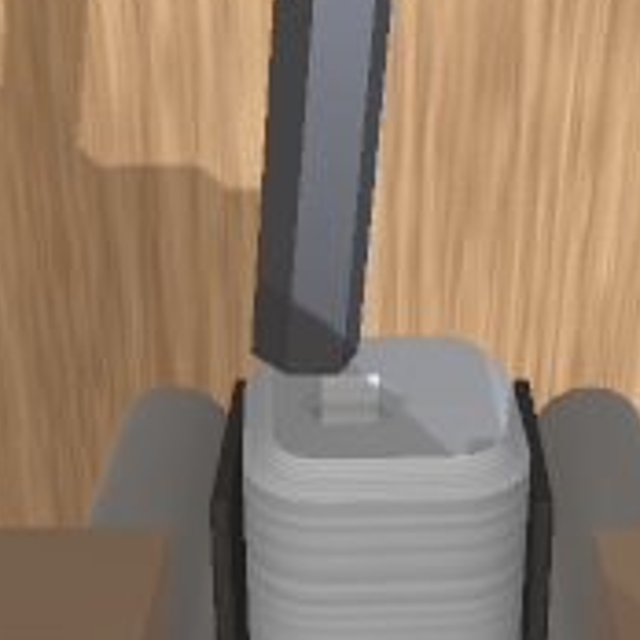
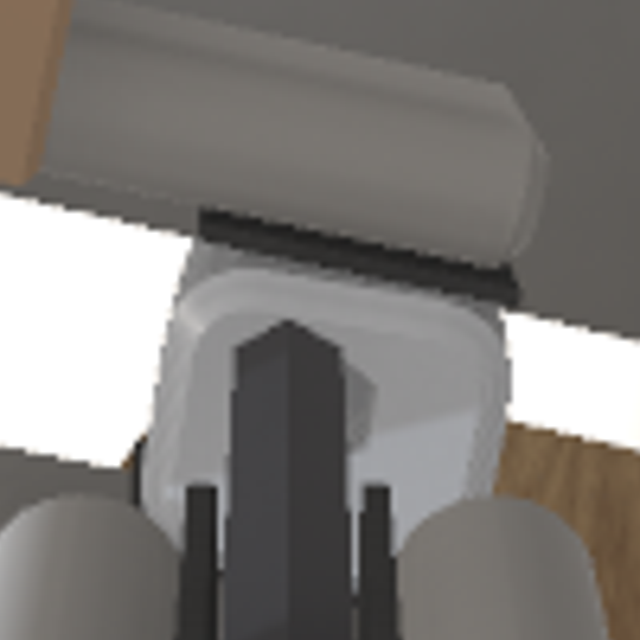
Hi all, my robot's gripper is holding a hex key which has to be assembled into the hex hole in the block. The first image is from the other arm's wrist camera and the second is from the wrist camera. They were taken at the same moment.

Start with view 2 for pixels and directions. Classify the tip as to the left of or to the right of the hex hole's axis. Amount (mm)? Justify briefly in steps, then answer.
Tip at (288, 373), hex hole at (315, 409)
Gap along the axis ≈ 4.8 mm
Pushed straight in, it lands at (290, 353)
Its miss has a component of 29.6 px to the left
Scale that way ≈ 15.25 px/mm
Offset = 29.6 / 15.25 = 1.9 mm
Final answer: 1.9 mm left
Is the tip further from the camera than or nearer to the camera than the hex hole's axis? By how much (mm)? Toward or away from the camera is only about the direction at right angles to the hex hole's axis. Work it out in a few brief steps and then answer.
View 2: tip at (288, 373), hex hole at (315, 409)
View 1: tip at (304, 357), hex hole at (351, 399)
Let g be the gap along the axis, d the offset away from view 2's camera, and s the offset to the right in view 2
s ≈ -1.9 mm
In view 2 it looks -2.1 mm out along the axis: 0.29 g + 0.96 d + 0.02 s = -2.1
In view 1 it looks 3.0 mm out along the axis: 0.87 g + 0.06 d + 0.48 s = 3.0
Solving: g = 4.7 mm, d = -3.6 mm
Final answer: 3.6 mm nearer
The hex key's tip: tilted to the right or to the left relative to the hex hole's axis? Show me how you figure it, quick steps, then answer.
Tip at (288, 373)
30 mm back along its center line: (288, 580)
If it were straight, that would be at (271, 531)
The difference has a component of 20.3 px to the right
At about 18.62 px/mm, that's 20.3 / 18.62 = 1.1 mm
Its back end leans asin(1.1 / 30) = 2° that way, so its tip points to the left
Final answer: Left
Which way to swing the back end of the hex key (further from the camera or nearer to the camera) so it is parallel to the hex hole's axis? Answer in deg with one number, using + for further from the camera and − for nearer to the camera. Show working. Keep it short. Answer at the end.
If it were straight, the hex key would be seen about 16° from end-on
It's seen about 22° from end-on
Its back end leans 22 - 16 = 6° further from the camera, so its tip points nearer to the camera
Final answer: -6
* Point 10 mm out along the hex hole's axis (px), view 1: (351, 277)
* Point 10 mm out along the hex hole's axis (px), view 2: (312, 456)
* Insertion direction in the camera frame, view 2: [0.04, -0.33, 0.94]
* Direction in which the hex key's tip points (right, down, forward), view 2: [0.01, -0.42, 0.91]
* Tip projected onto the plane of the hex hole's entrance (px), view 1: (305, 415)
